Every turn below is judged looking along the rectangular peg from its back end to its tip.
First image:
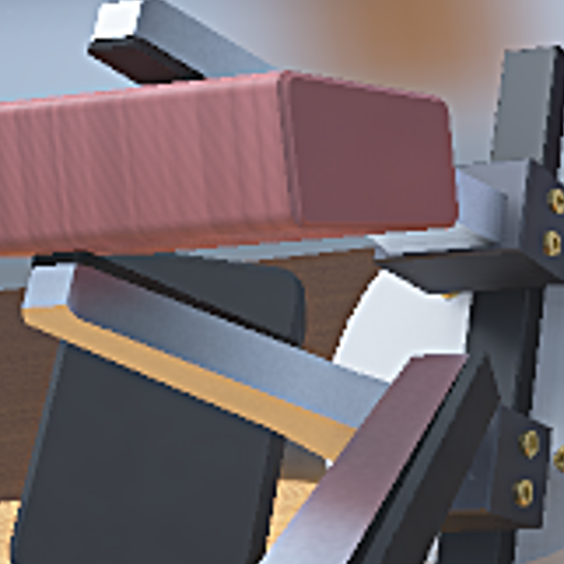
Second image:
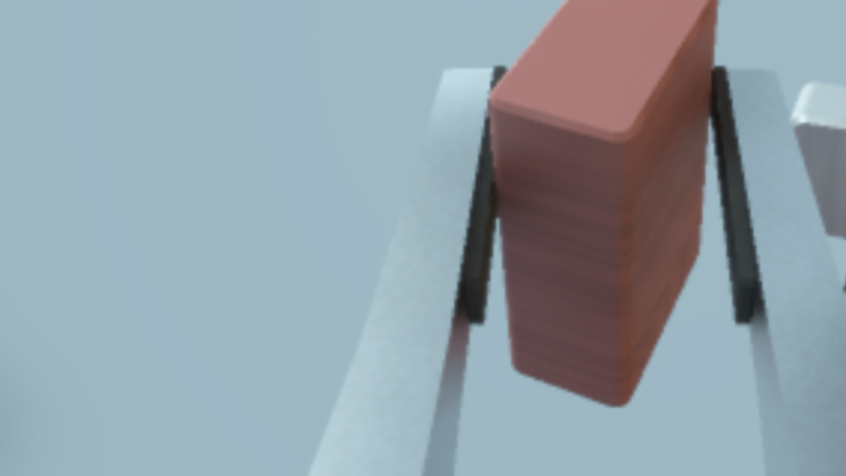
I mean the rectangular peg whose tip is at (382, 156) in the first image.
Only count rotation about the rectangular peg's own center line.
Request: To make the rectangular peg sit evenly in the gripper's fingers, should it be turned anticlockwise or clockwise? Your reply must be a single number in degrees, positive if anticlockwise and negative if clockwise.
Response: 23
